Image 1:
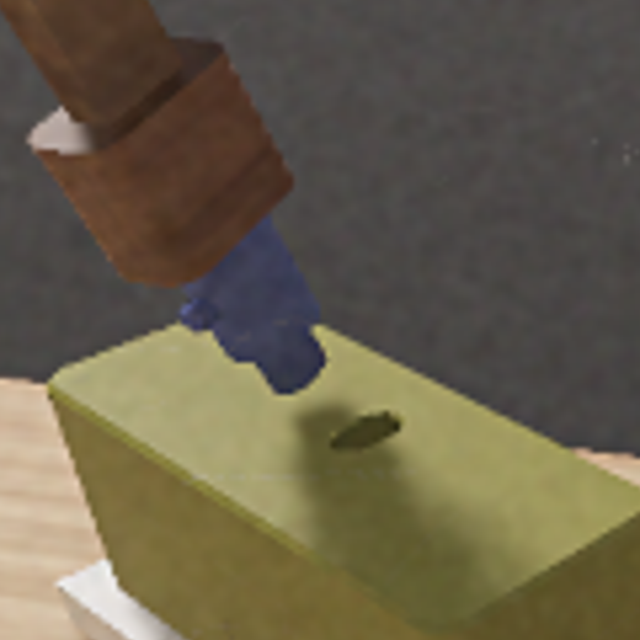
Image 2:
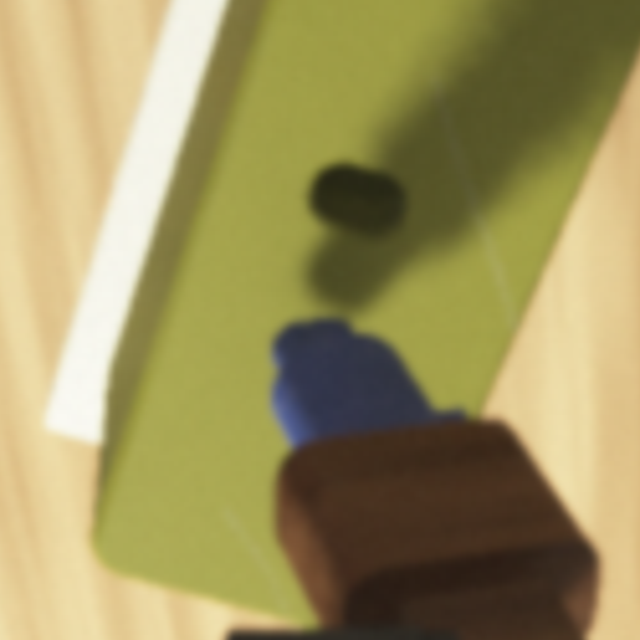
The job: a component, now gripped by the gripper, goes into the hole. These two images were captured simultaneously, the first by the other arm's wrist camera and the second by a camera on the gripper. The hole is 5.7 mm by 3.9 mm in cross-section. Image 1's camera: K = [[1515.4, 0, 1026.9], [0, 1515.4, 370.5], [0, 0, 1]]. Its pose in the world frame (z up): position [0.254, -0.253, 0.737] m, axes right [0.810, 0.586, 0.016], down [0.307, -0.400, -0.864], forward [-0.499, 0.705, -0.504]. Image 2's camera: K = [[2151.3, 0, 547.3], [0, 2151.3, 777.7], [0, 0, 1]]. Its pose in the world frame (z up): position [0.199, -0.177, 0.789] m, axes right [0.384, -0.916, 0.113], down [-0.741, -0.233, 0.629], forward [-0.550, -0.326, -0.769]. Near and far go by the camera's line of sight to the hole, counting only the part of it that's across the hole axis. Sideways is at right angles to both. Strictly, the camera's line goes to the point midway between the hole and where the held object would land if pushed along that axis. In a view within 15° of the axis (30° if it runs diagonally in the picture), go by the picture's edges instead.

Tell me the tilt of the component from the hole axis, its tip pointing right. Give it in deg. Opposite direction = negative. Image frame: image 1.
12.2

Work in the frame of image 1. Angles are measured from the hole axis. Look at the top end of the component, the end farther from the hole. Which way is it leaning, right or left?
Left

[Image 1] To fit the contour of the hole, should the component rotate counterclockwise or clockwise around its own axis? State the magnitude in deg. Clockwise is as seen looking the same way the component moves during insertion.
18.3° clockwise

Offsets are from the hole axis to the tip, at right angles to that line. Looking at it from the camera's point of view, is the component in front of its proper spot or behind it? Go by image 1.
behind

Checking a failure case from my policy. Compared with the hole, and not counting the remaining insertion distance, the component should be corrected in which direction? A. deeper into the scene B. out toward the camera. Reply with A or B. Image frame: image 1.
B

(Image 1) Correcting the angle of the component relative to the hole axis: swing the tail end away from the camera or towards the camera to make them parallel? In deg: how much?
9.3° away

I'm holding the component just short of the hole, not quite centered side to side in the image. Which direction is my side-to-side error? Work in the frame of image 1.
Leftward.

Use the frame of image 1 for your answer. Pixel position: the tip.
(300, 374)

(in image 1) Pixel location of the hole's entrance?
(365, 431)

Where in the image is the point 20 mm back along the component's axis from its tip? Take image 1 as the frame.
(183, 181)

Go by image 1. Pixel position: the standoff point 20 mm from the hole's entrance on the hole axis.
(311, 204)

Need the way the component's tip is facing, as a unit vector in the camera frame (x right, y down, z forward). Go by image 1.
[0.10, 0.71, 0.69]

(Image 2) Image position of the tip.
(313, 343)

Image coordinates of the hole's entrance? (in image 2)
(359, 200)

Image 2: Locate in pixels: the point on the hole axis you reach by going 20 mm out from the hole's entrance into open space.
(377, 366)

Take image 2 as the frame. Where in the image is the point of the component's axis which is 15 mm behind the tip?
(393, 479)

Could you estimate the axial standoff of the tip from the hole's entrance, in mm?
2

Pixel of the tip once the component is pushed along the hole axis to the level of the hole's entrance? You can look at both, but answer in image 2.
(311, 325)

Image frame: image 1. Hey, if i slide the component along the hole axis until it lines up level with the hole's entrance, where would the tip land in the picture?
(306, 398)

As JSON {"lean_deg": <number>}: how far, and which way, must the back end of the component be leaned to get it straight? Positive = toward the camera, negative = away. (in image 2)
{"lean_deg": 3.6}
